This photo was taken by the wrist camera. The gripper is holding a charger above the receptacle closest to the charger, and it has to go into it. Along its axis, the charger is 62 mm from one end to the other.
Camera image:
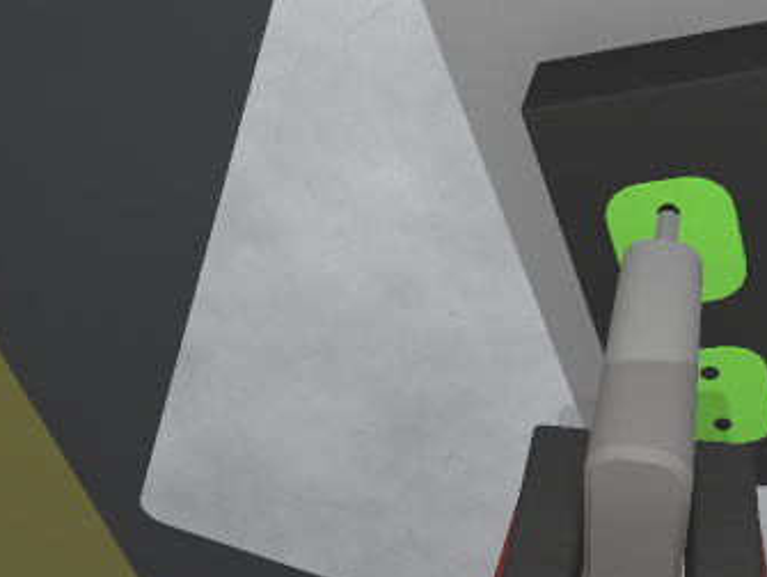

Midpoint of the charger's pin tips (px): (665, 252)
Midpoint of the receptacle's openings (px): (677, 246)
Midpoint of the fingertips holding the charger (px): (640, 470)
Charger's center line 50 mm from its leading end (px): (642, 466)
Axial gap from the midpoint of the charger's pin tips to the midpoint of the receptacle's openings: 7.4 mm
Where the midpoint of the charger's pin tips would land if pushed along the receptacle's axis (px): (666, 230)
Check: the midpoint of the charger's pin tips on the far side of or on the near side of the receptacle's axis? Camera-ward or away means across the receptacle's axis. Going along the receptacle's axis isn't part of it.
Near side
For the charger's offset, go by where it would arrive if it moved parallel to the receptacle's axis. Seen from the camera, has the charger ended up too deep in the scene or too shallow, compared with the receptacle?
Too shallow
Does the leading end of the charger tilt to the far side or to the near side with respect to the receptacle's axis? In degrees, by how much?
0°
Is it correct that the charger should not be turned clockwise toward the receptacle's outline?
Yes
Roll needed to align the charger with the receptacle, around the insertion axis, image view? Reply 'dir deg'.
ccw 15
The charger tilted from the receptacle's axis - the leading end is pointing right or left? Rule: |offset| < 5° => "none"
none
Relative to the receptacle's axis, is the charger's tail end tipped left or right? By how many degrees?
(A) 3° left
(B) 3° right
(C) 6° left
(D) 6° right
A
